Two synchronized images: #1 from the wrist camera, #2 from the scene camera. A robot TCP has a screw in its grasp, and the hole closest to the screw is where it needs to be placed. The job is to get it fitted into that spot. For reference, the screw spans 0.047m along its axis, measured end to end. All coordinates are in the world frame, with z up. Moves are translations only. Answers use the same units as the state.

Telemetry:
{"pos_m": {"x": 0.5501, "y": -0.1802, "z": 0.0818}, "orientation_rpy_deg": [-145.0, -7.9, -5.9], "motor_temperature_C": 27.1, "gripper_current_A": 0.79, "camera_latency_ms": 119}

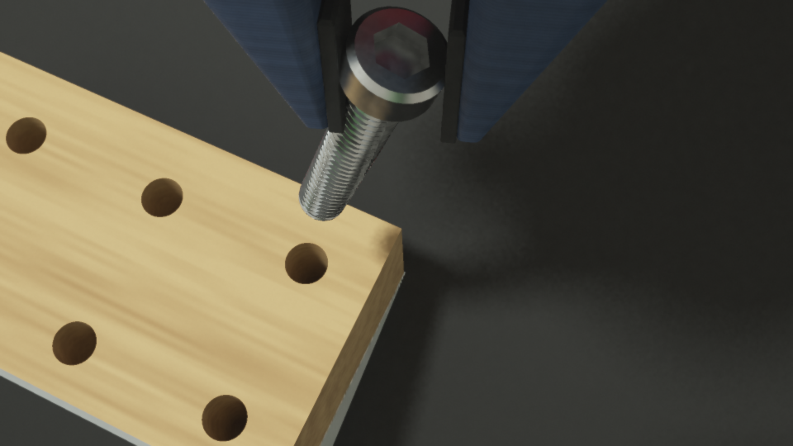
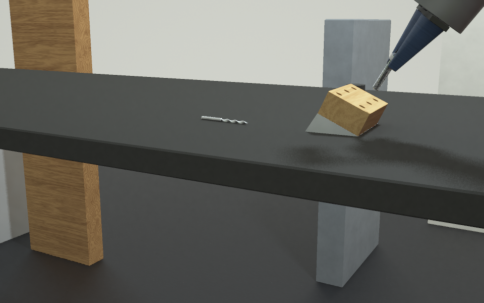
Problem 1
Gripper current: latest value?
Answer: 0.79 A

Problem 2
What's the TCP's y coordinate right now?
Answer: -0.1802
